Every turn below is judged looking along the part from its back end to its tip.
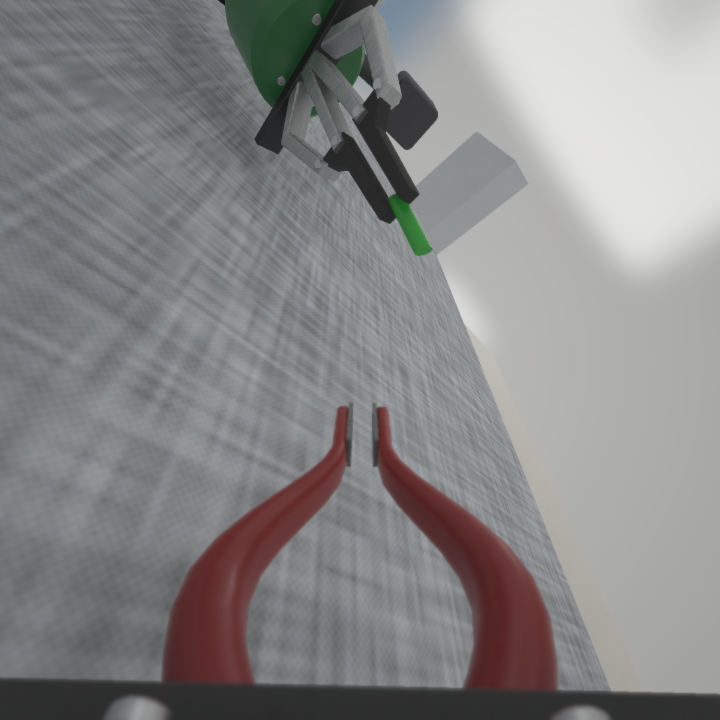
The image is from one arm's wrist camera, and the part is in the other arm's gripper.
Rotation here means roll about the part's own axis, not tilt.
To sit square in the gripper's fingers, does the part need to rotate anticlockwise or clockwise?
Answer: anticlockwise

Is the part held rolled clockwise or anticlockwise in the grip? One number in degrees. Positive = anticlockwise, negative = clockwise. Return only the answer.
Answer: -29.9
